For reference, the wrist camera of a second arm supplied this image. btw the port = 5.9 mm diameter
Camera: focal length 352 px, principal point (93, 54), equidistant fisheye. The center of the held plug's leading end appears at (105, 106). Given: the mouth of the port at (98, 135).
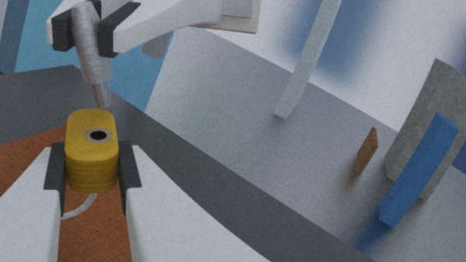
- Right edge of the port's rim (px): (106, 135)
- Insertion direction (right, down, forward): [0.02, 0.94, 0.35]
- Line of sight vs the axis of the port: 56°
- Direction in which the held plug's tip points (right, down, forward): [0.21, 0.92, 0.34]
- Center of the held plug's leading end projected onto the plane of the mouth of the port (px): (105, 127)
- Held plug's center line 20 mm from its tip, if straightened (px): (104, 51)
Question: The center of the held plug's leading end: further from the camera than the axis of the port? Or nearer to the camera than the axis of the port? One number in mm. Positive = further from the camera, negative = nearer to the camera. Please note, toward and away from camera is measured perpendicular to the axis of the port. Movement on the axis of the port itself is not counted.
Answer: 4.8
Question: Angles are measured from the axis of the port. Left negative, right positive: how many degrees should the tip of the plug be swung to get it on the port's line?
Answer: -11°
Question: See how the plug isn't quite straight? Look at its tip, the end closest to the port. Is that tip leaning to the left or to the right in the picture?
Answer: Right
